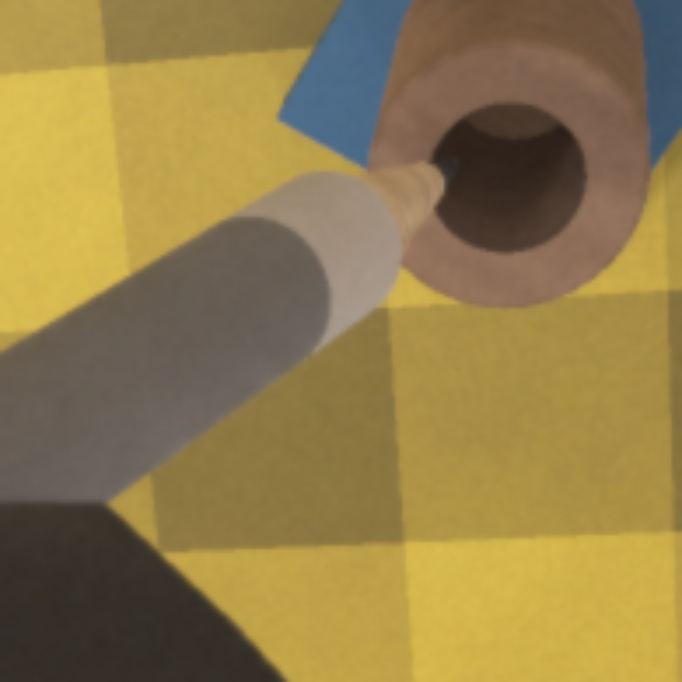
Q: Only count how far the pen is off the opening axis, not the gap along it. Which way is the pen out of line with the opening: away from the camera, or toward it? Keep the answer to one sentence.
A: It is out of line toward the camera.
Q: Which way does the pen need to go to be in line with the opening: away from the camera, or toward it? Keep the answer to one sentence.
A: It needs to go away from the camera.
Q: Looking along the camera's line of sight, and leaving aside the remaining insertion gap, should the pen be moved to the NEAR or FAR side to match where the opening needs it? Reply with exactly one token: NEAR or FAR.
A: FAR
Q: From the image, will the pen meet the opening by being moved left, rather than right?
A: No
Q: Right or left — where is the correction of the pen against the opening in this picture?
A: Right
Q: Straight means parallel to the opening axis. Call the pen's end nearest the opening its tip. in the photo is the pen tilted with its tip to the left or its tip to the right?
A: right
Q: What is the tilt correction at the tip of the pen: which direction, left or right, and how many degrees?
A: Left, 17°
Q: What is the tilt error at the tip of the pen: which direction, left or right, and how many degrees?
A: Right, 17°
